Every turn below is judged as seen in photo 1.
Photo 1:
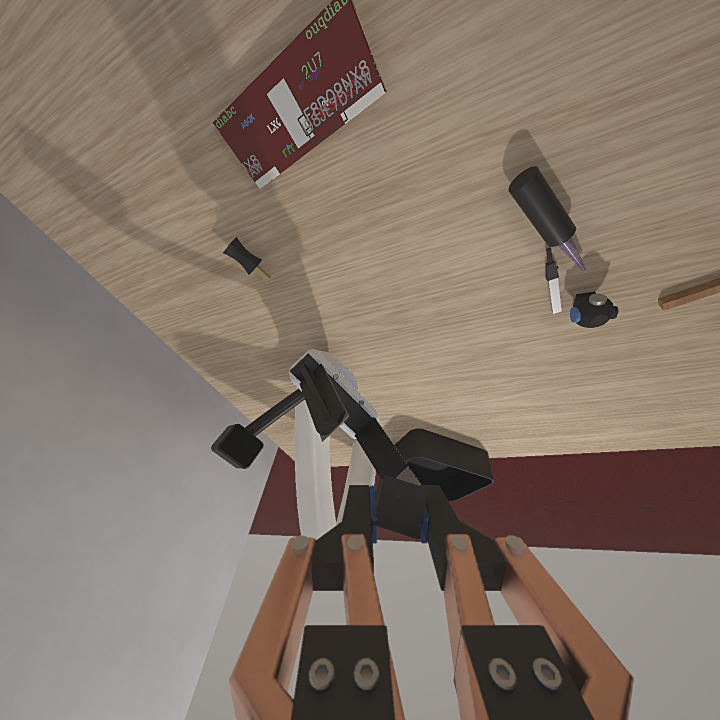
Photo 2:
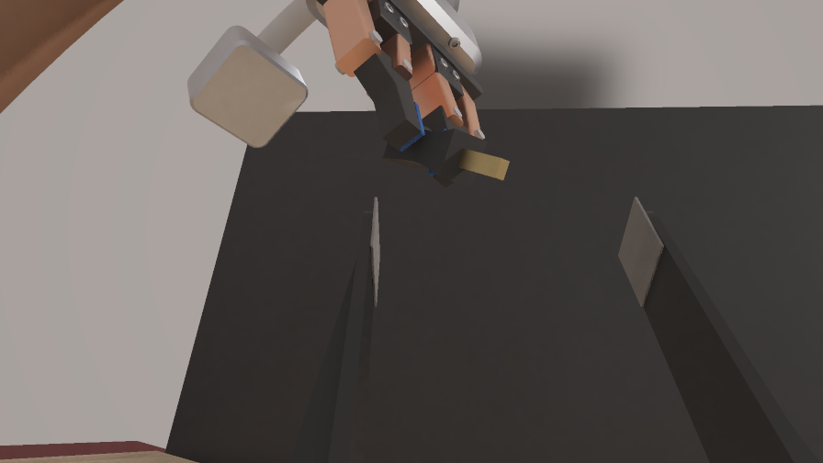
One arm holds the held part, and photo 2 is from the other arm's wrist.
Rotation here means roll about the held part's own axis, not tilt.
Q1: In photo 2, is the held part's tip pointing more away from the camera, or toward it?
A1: Toward
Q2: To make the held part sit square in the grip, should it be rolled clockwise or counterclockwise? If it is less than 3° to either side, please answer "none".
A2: Counterclockwise
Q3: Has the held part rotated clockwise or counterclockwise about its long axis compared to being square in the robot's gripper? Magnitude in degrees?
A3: 16° clockwise
